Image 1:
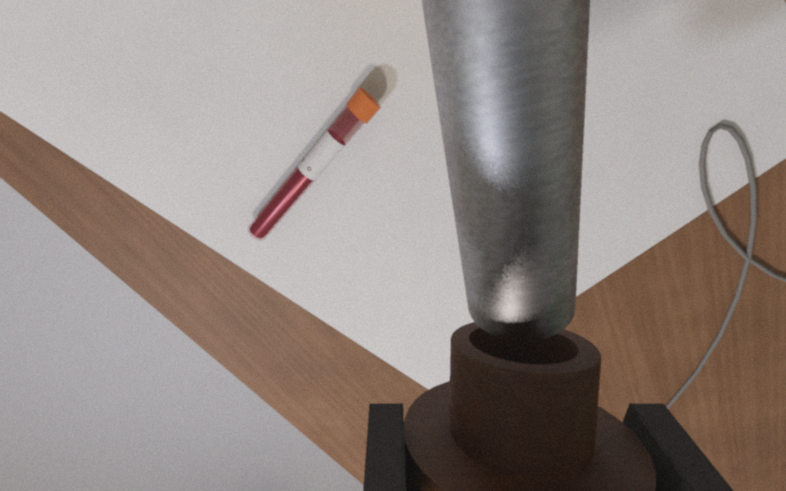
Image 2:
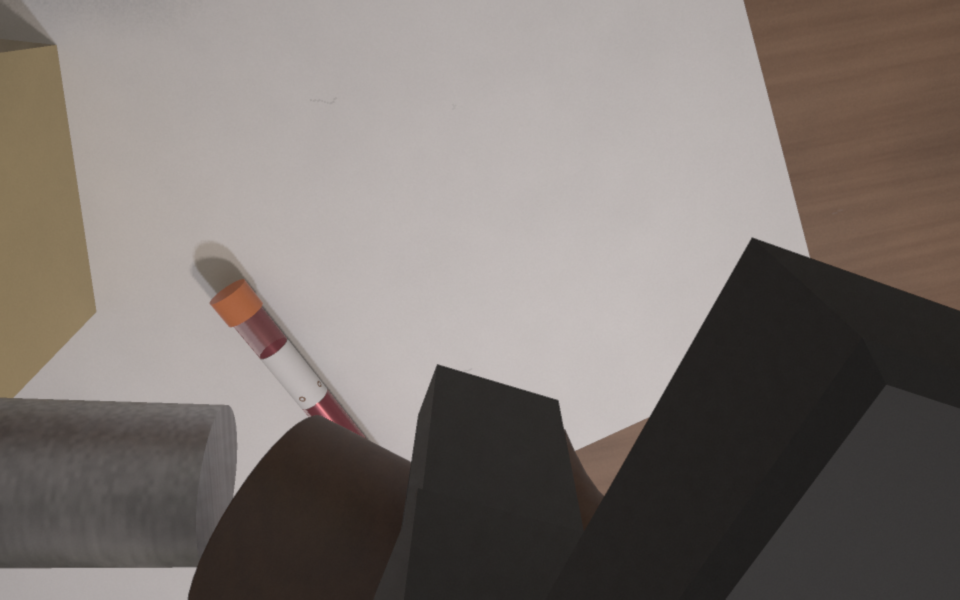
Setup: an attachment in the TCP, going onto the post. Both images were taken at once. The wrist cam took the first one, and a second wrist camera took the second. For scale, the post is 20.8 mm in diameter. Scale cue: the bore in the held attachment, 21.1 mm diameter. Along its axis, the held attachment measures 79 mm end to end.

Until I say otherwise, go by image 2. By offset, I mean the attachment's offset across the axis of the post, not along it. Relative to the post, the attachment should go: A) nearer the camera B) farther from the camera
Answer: B
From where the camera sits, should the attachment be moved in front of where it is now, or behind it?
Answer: behind
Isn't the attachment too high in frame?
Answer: No
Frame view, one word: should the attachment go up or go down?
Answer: up
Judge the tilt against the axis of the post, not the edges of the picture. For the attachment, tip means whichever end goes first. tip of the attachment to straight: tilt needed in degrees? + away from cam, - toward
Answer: -9.6°
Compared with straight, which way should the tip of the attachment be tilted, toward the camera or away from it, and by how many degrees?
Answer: Toward the camera, 9.6°
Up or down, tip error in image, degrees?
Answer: Up 25.5°
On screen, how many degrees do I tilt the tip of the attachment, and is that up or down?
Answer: 25.5°, down
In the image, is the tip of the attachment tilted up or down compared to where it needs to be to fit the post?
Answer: up
